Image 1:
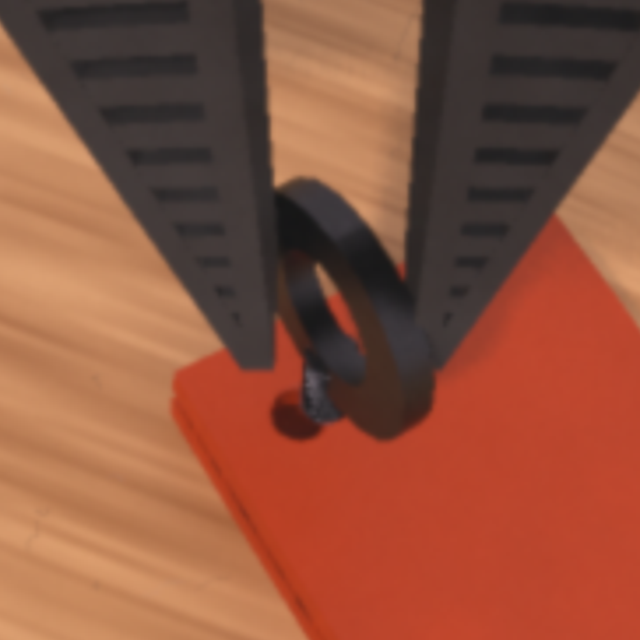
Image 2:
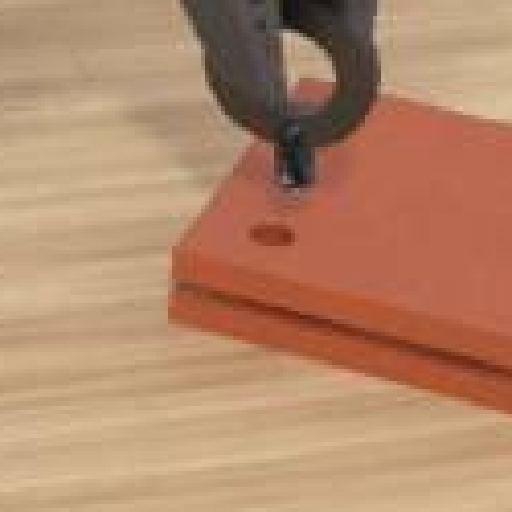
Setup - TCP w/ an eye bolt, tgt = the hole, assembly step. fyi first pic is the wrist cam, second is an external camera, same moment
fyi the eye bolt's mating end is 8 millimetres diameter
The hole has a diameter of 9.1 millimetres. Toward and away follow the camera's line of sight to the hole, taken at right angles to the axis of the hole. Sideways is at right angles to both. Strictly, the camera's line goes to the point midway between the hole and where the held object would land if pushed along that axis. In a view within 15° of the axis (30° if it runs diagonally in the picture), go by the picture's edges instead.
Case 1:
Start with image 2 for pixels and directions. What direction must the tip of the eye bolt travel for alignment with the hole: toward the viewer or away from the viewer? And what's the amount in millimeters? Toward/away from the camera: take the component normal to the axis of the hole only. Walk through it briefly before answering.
Image 2: lower end at (295,181), hole at (272,233)
Image 1: lower end at (326,400), hole at (299,412)
Let g be the gap along the axis, d the offset away from image 2's camera, and s the offset to the right in image 2
s ≈ 3.7 mm
In image 2 it looks 10.6 mm out along the axis: 0.85 g + 0.53 d = 10.6
In image 1 it looks 3.1 mm out along the axis: 0.4 g + 0.85 d - 0.34 s = 3.1
Solving: g = 13.1 mm, d = -1.0 mm
Final answer: Away, 1.0 mm

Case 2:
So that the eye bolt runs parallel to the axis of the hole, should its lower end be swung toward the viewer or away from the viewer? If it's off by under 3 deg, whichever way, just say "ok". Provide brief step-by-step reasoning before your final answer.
If it were straight, the eye bolt would be seen about 59° from end-on
It's seen about 57° from end-on
Its upper end leans 59 - 57 = 2° toward the viewer, so its lower end points away from the viewer
Final answer: ok

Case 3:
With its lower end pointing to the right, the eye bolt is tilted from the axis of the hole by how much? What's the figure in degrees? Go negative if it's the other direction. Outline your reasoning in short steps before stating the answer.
Lower end at (295,181)
30 mm back along its center line: (291,51)
If it were straight, that would be at (309,48)
The difference has a component of 17.6 px to the left
At about 5.23 px/mm, that's 17.6 / 5.23 = 3.4 mm
Its upper end leans asin(3.4 / 30) = 7° that way, so its lower end points to the right
Final answer: 7

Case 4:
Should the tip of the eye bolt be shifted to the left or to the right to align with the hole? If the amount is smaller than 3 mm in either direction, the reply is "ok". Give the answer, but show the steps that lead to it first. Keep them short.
Lower end at (295,181), hole at (272,233)
Gap along the axis ≈ 13.3 mm
Pushed straight in, it lands at (290,238)
Its miss has a component of 18.5 px to the right
Scale that way ≈ 5.01 px/mm
Offset = 18.5 / 5.01 = 3.7 mm
Final answer: Left
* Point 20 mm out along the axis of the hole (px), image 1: (320,360)
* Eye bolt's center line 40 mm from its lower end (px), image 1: (348,250)
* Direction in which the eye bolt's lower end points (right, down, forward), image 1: [-0.07, 0.38, 0.92]
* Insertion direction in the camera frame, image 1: [-0.18, 0.33, 0.92]
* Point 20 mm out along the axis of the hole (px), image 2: (280,147)
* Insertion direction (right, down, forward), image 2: [-0.01, 0.85, 0.53]
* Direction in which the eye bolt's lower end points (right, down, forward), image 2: [0.10, 0.83, 0.55]
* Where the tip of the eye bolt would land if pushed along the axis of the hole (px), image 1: (311,433)
